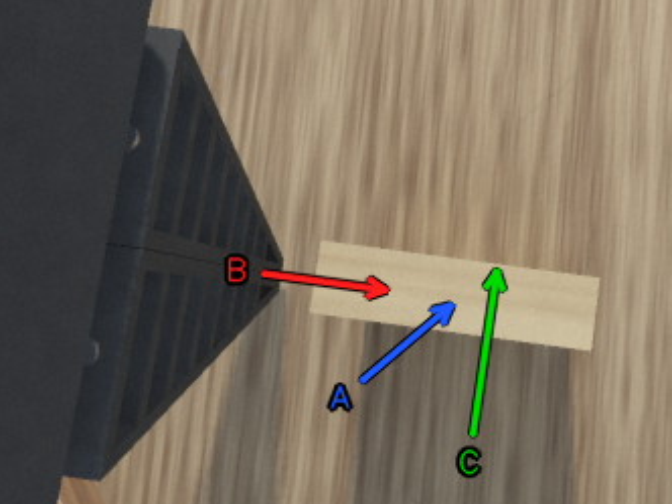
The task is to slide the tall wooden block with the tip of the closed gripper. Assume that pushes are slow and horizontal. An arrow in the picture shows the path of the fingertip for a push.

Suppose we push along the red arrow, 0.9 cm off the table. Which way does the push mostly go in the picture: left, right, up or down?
right

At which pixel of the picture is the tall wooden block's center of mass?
(461, 298)

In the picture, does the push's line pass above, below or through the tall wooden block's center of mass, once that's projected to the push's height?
Through it

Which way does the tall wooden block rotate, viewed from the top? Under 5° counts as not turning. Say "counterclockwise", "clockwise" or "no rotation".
no rotation
